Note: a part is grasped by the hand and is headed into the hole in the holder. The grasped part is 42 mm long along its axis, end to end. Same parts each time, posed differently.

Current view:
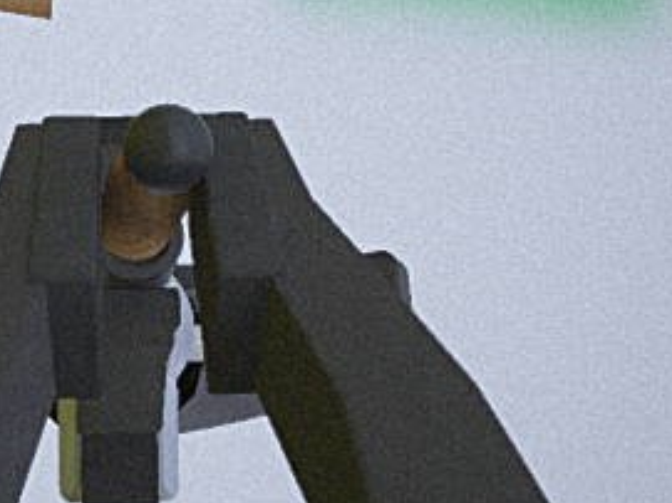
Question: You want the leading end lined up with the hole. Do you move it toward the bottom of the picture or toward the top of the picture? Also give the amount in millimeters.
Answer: up, 5.0 mm

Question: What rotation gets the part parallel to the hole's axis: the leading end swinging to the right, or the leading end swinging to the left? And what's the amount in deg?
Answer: right, 4°
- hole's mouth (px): (137, 234)

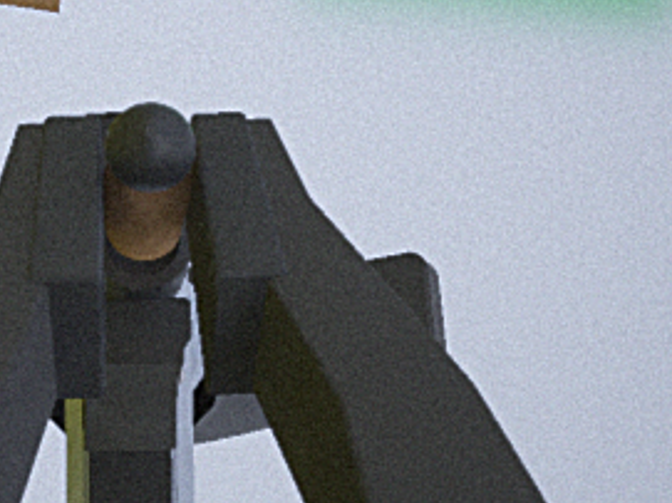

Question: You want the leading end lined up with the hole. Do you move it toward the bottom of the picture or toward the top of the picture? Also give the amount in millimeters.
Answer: 0.0 mm

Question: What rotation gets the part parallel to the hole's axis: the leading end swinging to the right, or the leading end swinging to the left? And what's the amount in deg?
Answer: 0°
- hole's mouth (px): (142, 239)
